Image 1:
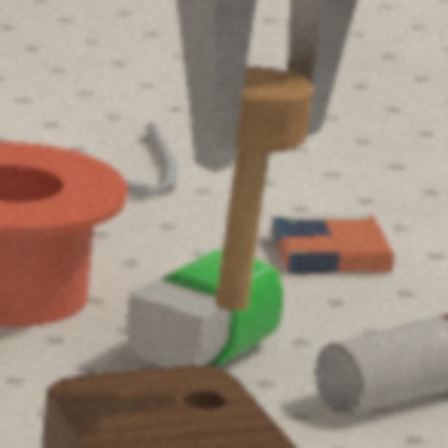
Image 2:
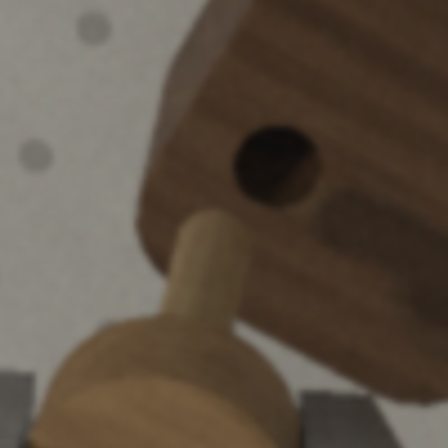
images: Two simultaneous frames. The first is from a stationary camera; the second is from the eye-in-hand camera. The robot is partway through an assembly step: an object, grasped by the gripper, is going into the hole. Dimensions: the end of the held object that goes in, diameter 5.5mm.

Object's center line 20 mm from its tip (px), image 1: x=246, y=195
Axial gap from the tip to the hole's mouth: 16.4 mm
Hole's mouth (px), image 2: x=277, y=167
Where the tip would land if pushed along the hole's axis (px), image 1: x=221, y=391
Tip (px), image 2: x=214, y=243
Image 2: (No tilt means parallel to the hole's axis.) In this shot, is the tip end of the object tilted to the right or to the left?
It's tilted to the right.
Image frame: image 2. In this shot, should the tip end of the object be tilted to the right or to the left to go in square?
It should be tilted to the left.
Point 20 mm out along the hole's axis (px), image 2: x=272, y=261
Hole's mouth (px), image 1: x=204, y=399
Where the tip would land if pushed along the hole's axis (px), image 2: x=223, y=168
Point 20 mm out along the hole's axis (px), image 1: x=216, y=293
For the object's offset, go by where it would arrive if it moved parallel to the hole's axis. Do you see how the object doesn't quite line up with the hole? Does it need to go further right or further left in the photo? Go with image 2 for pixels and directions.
It needs to go further right.
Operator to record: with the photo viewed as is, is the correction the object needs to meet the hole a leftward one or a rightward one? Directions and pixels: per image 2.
Rightward
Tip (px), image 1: x=231, y=305
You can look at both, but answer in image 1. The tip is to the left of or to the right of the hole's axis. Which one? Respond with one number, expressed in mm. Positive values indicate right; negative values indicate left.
2.6
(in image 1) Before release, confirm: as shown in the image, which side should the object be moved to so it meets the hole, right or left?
Left
